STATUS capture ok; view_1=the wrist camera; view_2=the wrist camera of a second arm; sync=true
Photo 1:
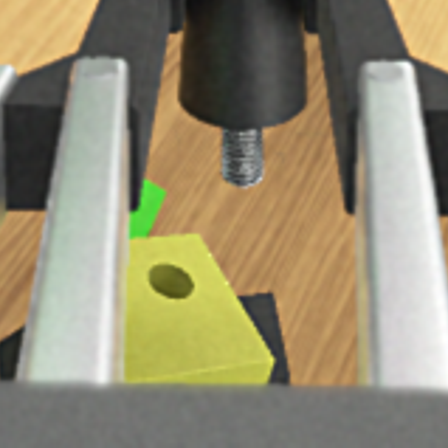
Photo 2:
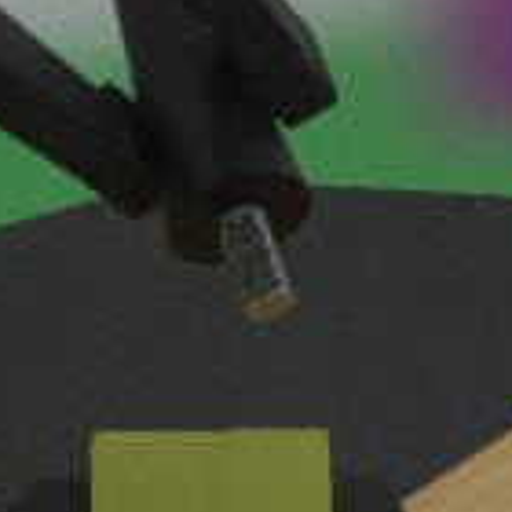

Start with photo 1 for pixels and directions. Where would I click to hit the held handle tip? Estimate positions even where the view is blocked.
x=242, y=175

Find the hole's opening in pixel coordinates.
x=170, y=281

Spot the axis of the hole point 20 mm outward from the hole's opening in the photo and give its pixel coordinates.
x=201, y=189

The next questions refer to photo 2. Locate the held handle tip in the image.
x=270, y=307

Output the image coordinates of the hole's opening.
x=233, y=472

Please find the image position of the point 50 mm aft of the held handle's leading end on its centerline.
x=184, y=62

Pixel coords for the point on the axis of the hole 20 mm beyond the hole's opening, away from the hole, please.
x=231, y=343

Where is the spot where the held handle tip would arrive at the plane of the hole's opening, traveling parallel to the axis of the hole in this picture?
x=275, y=466

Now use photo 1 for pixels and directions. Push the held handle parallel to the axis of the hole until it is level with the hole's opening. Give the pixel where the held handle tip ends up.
x=203, y=288

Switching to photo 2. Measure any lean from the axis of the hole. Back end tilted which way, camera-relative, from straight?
Away from the camera.

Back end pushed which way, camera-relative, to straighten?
Toward the camera.

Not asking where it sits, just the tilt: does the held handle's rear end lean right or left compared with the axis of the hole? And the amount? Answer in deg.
left, 15°

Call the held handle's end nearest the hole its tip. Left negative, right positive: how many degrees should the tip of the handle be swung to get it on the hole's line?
-15°

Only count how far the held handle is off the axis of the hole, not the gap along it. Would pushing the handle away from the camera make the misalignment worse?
No

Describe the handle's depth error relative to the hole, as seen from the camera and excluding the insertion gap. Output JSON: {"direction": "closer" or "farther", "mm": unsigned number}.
{"direction": "closer", "mm": 2.5}
